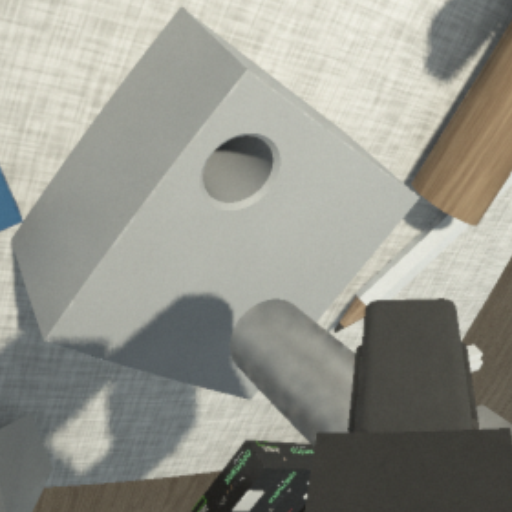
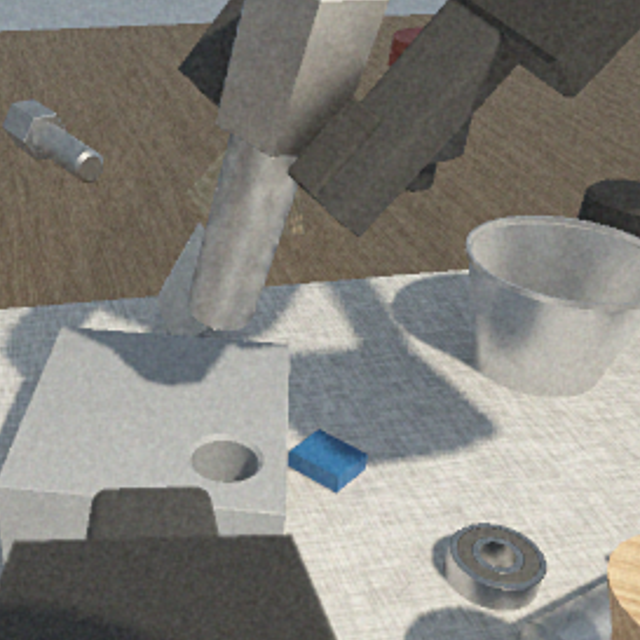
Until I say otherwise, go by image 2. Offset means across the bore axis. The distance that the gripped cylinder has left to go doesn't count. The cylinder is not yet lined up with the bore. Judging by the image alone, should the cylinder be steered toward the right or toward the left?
Toward the right
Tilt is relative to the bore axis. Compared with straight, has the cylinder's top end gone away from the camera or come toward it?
Toward
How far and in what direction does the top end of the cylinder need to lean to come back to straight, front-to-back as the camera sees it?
12° away from the camera
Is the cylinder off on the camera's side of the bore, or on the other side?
the other side
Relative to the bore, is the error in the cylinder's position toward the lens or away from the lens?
Away from the lens
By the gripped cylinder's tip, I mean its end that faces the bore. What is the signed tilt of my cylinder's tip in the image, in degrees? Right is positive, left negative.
-10°
